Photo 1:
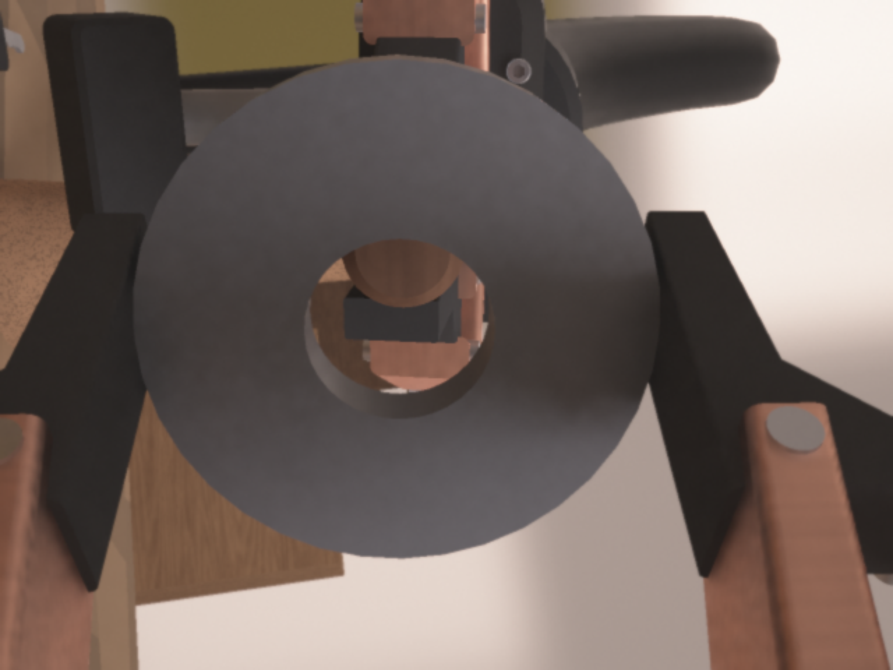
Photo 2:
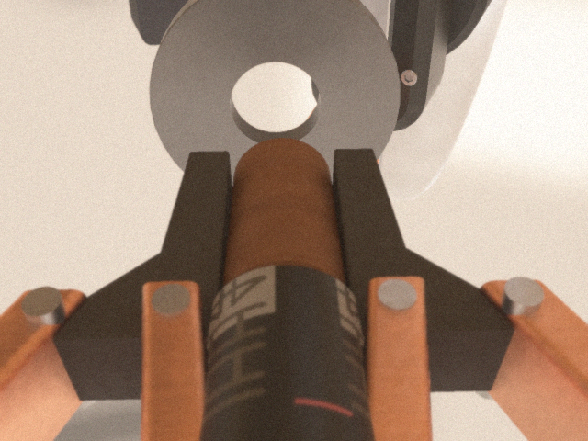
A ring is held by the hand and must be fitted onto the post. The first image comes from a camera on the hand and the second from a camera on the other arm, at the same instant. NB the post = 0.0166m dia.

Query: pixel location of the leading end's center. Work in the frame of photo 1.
[399, 310]
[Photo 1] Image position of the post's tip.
[402, 252]
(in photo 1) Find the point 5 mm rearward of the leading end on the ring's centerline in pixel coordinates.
[400, 326]
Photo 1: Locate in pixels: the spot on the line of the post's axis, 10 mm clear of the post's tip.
[402, 274]
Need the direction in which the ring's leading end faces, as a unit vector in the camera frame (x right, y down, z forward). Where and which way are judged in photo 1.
[-0.05, -0.34, 0.94]
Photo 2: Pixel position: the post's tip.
[282, 174]
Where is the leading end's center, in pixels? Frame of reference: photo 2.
[275, 105]
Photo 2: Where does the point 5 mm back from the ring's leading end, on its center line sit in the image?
[275, 96]
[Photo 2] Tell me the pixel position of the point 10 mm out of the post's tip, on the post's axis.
[281, 146]
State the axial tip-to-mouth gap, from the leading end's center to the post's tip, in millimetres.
27 mm
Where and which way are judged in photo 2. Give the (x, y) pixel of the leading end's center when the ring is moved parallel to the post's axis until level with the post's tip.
[275, 174]
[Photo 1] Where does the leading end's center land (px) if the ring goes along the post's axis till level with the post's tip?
[402, 244]
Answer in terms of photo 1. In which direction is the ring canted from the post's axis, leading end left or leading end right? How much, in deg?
left, 1 deg
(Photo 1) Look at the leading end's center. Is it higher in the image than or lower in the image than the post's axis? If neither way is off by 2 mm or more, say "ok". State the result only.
ok
